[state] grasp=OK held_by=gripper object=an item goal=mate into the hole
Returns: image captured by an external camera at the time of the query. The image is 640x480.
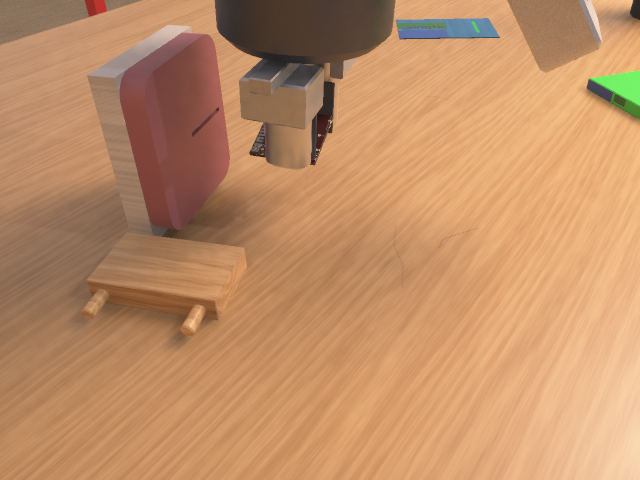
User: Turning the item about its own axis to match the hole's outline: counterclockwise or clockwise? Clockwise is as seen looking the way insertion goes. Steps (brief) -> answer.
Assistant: Across its leading end, its midline runs from (249, 154) to (270, 108)
Matched to the hole, that would run from (247, 144) to (272, 117)
So it's rolled about 21° counterclockwise
=> clockwise
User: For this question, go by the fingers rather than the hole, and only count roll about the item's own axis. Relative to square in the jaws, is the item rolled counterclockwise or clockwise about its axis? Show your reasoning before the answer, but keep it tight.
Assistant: Across its leading end, its midline runs from (249, 154) to (270, 108)
Square in the fingers, that would run from (247, 144) to (272, 117)
So it's rolled about 21° counterclockwise
=> counterclockwise
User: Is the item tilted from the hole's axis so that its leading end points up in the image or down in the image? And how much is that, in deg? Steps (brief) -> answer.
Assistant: Leading end at (260, 130)
30 mm back along its center line: (318, 139)
If it were straight, that would be at (319, 137)
The difference has a component of 1.9 px down in the image
At about 2.16 px/mm, that's 1.9 / 2.16 = 0.9 mm
Its tail end leans asin(0.9 / 30) = 2° that way, so its leading end points up in the image
=> 2 deg up
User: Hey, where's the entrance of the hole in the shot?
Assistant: (206, 121)
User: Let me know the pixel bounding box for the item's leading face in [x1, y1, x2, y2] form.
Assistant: [248, 107, 270, 155]
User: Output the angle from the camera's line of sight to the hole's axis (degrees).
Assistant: 64
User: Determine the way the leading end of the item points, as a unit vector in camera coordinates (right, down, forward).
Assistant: [-0.94, -0.18, 0.28]
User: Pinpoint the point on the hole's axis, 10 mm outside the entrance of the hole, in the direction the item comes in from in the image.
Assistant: (224, 123)
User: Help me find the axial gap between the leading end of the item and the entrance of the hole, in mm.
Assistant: 28.2
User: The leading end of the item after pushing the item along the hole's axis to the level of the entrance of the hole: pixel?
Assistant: (207, 124)
